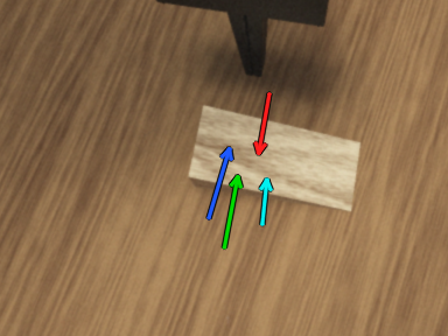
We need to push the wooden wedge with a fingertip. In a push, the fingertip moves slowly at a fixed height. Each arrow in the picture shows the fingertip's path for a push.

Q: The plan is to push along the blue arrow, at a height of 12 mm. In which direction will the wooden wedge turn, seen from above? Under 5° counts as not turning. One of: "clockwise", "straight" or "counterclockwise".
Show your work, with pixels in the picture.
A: The push goes from [208, 217] to [229, 148].
In the picture, it goes mostly up.
The center of mass is at [257, 158].
The push's line passes left of the center of mass.
Pushing up, left of the center of mass, turns it clockwise.
Answer: clockwise
